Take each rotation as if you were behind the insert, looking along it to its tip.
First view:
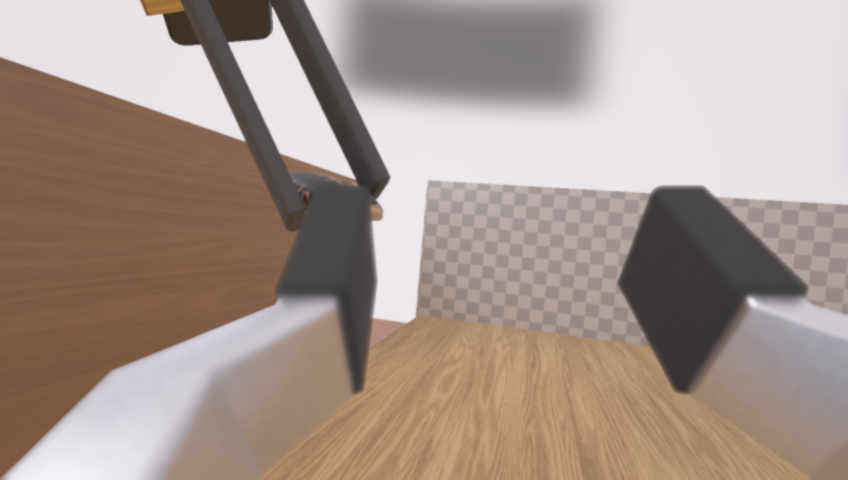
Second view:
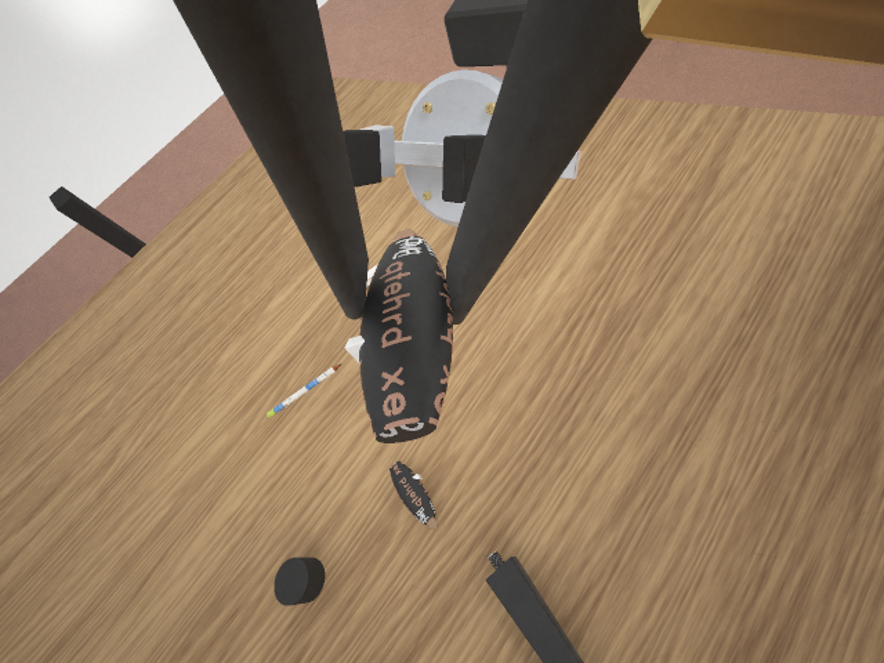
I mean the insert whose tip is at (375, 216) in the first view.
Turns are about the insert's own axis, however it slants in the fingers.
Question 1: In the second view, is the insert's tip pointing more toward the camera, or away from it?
Away
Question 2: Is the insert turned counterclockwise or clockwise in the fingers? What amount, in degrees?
27° counterclockwise
